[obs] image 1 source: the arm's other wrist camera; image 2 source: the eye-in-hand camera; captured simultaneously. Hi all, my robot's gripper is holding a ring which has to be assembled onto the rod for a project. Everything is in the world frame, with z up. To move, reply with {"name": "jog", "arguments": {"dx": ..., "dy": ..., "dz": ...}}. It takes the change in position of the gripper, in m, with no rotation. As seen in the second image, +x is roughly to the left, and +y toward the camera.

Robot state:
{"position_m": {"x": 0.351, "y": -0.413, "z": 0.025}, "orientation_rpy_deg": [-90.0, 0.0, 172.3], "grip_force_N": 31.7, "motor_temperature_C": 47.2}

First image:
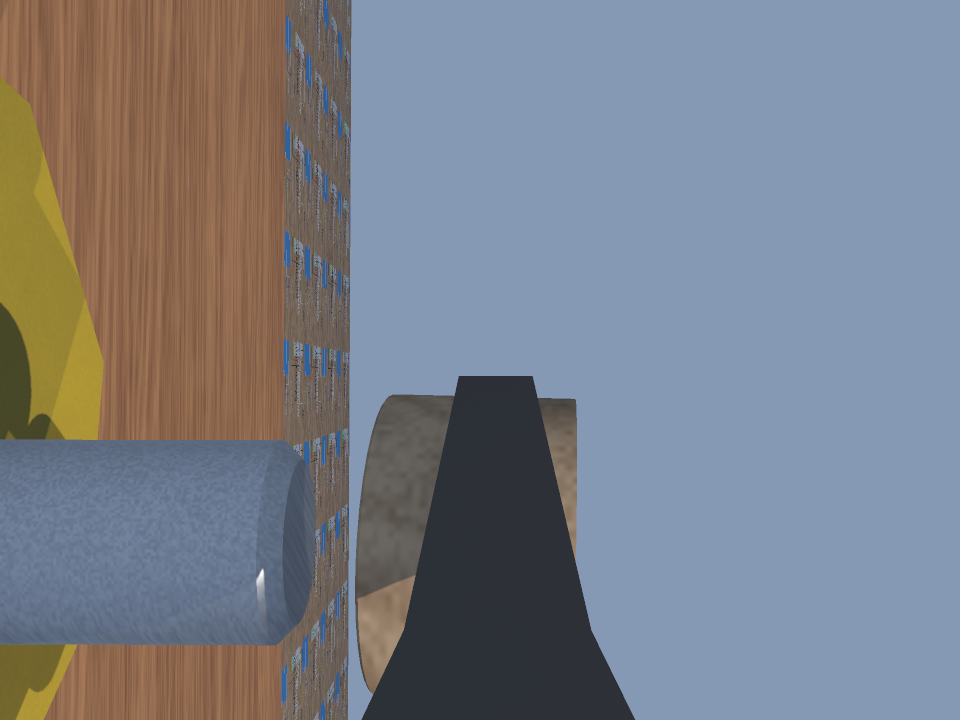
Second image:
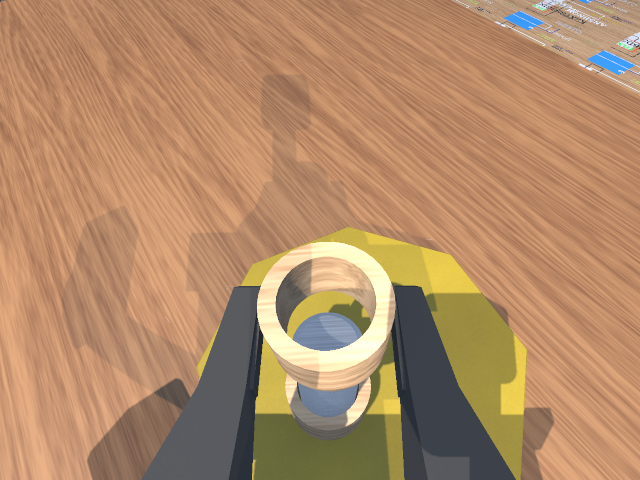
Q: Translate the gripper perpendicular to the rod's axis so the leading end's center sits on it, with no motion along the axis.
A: {"name": "jog", "arguments": {"dx": 0.000, "dy": 0.000, "dz": 0.000}}
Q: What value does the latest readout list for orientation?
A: [-90.0, 0.0, 172.3]
